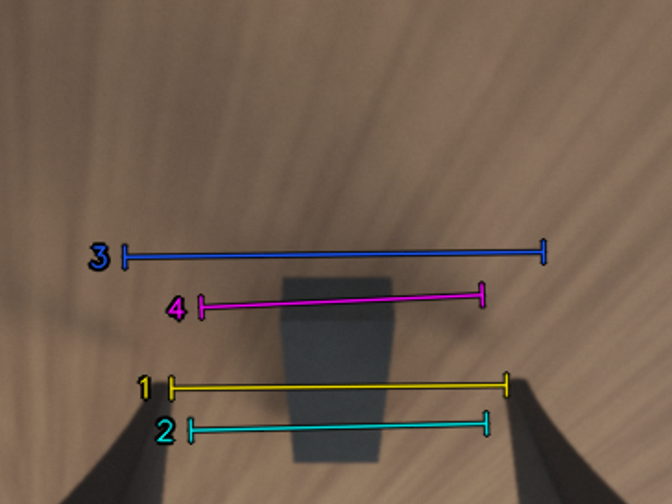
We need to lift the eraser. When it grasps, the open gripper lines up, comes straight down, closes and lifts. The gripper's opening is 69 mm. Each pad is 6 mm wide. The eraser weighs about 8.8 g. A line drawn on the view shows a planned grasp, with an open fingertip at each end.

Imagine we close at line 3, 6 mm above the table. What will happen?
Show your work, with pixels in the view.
Open fingertips: (124, 257) and (543, 251)
Way in: clear.
Between the pads: nothing. They close 7 mm to the side of it.
Answer: The fingers miss it, and close on air.
